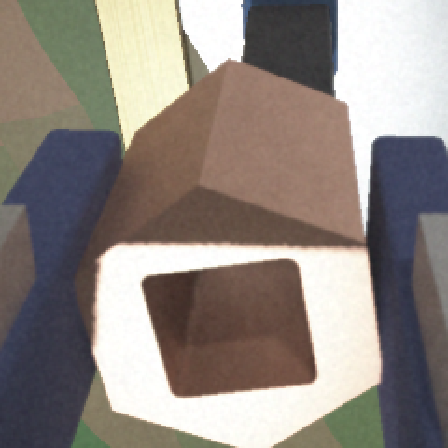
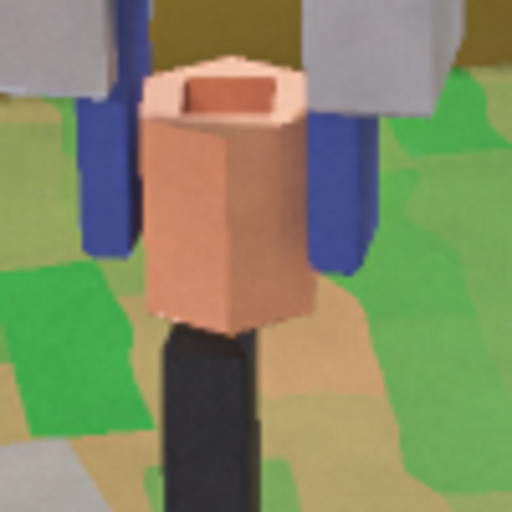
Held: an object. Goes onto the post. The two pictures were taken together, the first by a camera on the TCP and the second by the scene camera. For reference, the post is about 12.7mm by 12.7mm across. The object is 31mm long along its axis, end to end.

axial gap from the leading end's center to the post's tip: 0.0064 m
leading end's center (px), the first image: (251, 171)
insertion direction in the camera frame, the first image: [0.01, -0.54, 0.84]
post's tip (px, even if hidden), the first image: (285, 160)
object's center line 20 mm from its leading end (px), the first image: (240, 263)
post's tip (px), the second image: (210, 325)
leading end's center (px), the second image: (232, 291)
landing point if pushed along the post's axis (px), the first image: (254, 145)
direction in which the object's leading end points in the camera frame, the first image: [0.01, -0.49, 0.87]
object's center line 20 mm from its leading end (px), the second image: (229, 165)
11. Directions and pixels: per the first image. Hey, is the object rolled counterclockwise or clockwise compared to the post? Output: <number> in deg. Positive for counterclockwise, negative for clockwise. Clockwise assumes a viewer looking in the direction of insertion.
+7.2
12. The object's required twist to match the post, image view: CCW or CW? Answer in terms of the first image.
CW
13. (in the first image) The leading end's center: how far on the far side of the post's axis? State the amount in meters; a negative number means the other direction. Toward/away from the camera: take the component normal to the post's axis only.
-0.0016
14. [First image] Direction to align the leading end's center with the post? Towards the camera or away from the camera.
away
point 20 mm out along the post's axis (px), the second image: (208, 197)
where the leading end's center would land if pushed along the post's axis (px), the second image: (233, 332)
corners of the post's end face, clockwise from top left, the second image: (180, 309), (251, 313), (240, 342), (168, 338)
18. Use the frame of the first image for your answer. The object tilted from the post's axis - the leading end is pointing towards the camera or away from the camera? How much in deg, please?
3.9° away
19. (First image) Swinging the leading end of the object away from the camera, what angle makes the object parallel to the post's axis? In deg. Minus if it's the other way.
-3.9
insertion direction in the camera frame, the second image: [0.03, 0.91, 0.42]
